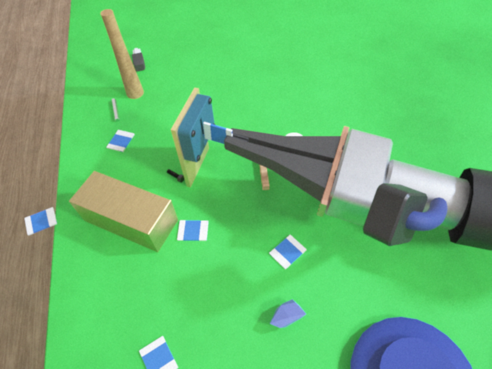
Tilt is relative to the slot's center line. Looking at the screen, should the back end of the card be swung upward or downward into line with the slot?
upward
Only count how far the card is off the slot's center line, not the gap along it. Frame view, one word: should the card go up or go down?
up
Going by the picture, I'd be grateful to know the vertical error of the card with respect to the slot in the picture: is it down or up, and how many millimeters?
Down, 2.6 mm
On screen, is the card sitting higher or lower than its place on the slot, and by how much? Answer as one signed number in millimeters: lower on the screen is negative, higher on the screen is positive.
-2.6 mm
